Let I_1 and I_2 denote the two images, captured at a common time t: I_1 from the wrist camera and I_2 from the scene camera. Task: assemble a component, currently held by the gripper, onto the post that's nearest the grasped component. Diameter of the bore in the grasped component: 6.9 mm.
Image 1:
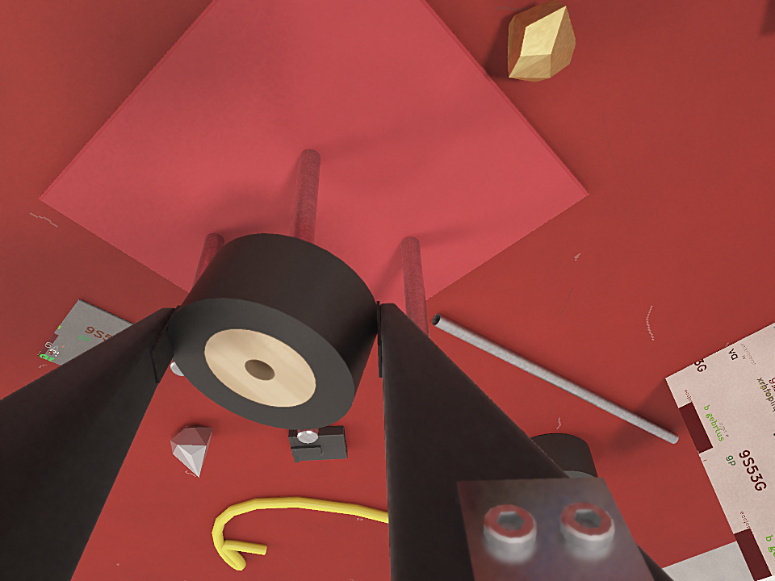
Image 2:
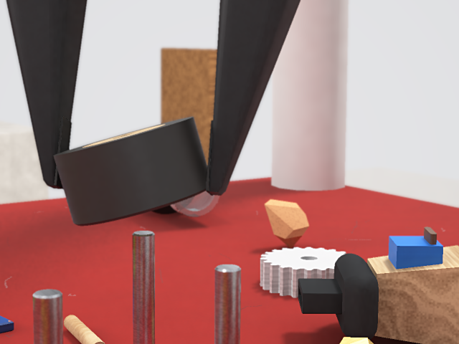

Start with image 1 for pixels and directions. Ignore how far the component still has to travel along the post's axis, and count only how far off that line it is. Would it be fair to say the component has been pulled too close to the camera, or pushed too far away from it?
pulled
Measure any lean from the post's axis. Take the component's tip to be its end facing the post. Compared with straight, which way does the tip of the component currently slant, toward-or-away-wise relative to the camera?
Toward the camera
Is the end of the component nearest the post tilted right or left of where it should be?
right
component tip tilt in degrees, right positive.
16
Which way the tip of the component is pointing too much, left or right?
It points too much to the right.
